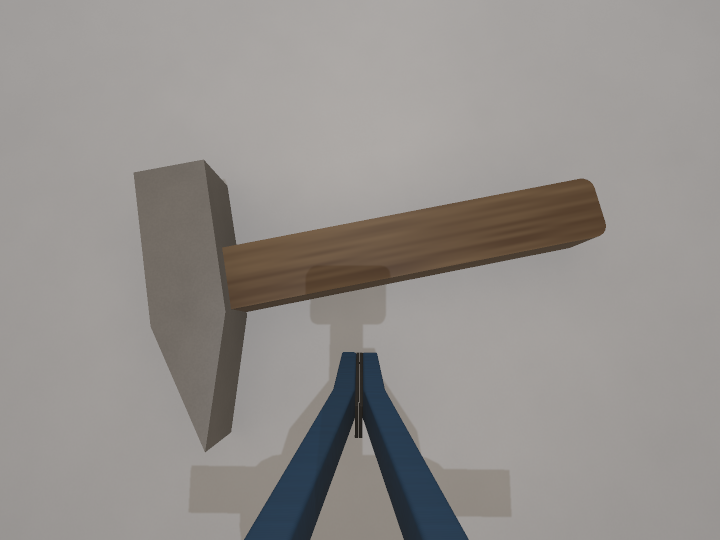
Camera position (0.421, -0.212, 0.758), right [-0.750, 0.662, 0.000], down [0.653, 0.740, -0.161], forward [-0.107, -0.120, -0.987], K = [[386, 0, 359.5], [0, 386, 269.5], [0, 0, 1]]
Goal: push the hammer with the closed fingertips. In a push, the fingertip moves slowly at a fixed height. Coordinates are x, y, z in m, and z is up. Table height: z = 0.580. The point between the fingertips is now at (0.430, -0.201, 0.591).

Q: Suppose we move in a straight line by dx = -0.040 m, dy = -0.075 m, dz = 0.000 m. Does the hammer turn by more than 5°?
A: Yes

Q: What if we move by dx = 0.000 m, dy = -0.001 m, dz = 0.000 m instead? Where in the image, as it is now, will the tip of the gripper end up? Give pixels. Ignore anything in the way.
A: (358, 365)

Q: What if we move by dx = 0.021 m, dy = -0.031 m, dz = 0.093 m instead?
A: (163, 360)

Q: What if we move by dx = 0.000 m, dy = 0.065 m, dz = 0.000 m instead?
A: (467, 492)

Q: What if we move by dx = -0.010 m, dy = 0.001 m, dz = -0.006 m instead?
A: (378, 351)
